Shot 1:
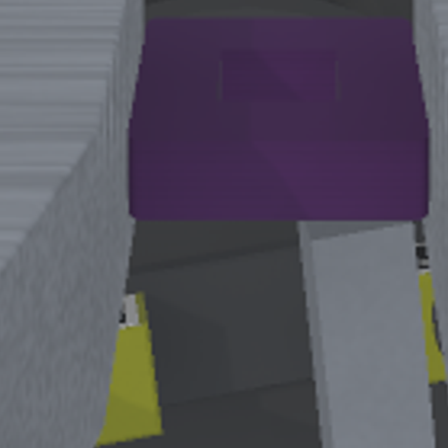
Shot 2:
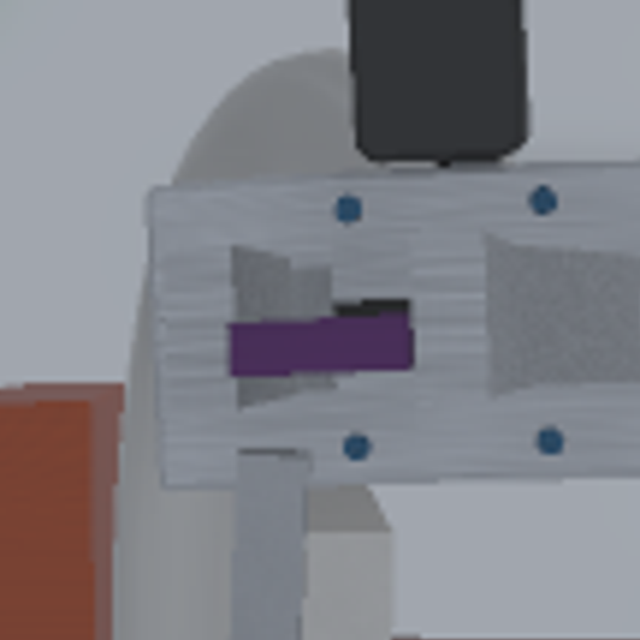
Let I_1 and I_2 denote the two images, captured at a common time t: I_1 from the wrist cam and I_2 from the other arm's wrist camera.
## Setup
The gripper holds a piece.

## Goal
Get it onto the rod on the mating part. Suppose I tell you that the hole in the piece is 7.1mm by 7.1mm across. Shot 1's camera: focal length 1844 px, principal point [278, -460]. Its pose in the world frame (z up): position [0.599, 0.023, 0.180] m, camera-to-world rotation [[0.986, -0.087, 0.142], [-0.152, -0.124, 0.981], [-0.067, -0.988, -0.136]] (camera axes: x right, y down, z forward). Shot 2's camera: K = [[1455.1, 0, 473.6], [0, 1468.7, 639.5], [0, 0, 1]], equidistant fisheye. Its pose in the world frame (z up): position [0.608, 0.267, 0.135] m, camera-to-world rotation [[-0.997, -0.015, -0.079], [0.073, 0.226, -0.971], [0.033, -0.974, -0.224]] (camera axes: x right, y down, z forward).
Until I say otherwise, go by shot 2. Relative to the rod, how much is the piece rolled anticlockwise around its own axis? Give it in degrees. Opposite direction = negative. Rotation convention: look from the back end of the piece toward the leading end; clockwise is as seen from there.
-9
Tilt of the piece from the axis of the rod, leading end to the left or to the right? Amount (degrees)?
right, 6 degrees
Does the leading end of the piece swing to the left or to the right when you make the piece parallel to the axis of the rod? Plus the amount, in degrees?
left, 6 degrees
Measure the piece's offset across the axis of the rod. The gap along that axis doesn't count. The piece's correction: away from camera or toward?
Toward the camera.
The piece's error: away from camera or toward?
Away from the camera.
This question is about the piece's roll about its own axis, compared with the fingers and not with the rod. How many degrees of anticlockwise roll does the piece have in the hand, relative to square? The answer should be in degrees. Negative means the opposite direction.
0
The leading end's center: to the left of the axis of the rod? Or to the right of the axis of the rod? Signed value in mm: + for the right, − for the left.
+5.1
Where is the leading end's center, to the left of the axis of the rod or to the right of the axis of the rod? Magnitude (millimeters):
right, 5.1 mm
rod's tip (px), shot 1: [352, 206]
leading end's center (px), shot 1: [278, 152]
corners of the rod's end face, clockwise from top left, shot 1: [294, 191], [391, 174], [413, 222], [311, 240]
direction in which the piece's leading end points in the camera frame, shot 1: [0.00, 0.99, 0.15]
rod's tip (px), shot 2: [274, 452]
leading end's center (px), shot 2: [333, 371]
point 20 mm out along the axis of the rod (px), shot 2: [286, 233]
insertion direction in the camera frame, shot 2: [-0.07, 0.97, 0.22]
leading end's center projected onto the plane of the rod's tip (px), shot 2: [329, 449]
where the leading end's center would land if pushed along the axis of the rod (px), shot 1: [291, 267]
